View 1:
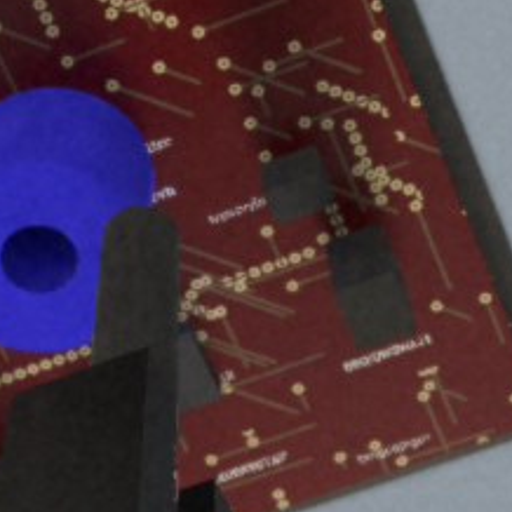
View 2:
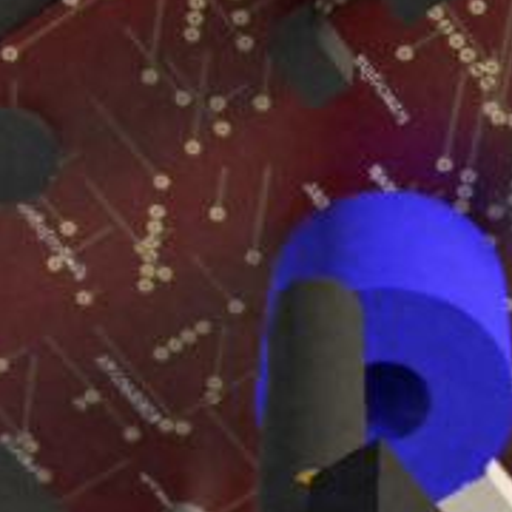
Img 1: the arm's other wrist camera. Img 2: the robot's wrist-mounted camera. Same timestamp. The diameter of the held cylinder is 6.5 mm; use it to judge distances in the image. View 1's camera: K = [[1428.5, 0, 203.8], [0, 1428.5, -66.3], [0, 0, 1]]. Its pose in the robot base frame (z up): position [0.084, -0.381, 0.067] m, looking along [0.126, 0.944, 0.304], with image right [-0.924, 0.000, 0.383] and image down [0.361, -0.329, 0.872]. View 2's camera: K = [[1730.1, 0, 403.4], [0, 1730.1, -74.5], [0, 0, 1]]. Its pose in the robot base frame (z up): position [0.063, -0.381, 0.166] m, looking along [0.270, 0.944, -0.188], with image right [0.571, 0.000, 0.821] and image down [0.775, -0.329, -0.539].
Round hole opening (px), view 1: (38, 259)
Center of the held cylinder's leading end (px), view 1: (140, 238)
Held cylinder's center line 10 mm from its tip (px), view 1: (136, 311)
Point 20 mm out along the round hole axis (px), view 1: (8, 409)
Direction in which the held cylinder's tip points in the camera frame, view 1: [-0.01, -0.37, 0.93]
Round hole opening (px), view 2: (384, 401)
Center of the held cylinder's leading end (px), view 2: (315, 316)
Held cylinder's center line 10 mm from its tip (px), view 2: (313, 398)
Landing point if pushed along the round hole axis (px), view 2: (316, 304)
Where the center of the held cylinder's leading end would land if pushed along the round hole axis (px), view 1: (141, 229)
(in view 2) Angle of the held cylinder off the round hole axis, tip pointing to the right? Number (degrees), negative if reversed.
-2
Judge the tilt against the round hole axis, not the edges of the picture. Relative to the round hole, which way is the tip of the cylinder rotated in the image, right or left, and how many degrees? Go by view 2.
Left, 2 degrees
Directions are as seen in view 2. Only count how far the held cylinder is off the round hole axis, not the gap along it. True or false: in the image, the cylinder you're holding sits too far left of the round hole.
True
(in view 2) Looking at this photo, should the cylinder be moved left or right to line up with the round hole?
It should be moved right.
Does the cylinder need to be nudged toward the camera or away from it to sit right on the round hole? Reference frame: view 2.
Away from it
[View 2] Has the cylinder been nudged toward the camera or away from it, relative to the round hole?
Toward it
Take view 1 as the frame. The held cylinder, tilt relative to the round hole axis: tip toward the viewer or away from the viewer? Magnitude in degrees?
2 degrees toward
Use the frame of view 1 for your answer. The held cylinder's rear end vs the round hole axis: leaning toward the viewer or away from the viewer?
Away
